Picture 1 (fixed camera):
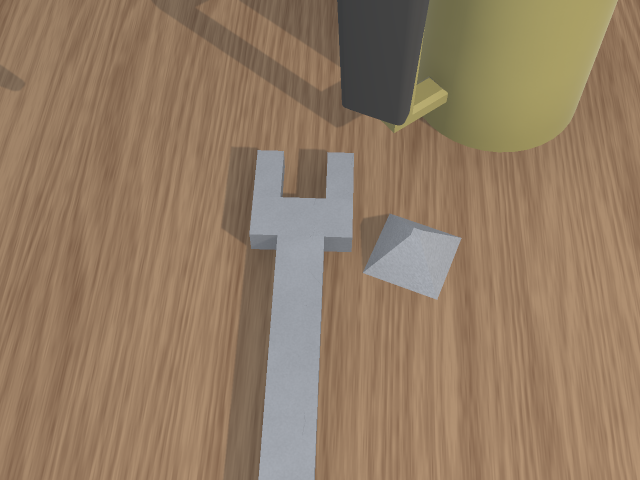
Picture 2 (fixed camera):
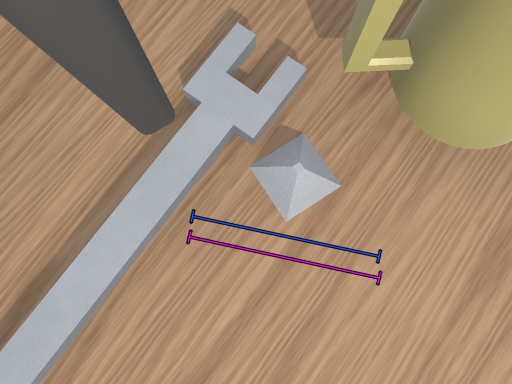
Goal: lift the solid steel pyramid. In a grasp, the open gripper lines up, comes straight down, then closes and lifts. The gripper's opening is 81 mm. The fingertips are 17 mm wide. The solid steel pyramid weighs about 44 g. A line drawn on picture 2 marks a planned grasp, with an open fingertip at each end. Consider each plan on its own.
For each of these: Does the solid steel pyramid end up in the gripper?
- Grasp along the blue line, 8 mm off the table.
No.
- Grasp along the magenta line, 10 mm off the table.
No.
